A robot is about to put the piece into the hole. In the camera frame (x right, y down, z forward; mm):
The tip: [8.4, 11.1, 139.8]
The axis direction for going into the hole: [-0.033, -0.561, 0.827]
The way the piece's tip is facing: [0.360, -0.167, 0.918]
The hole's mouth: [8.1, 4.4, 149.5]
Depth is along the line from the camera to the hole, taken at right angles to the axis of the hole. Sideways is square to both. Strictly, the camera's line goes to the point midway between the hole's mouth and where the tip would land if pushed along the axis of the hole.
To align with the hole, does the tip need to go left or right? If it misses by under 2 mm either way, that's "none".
none

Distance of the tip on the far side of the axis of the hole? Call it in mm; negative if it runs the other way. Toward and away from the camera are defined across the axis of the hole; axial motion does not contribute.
0.0

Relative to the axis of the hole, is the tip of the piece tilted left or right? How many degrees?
right, 19 deg

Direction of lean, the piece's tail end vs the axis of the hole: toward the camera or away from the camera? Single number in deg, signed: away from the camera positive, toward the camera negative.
-27
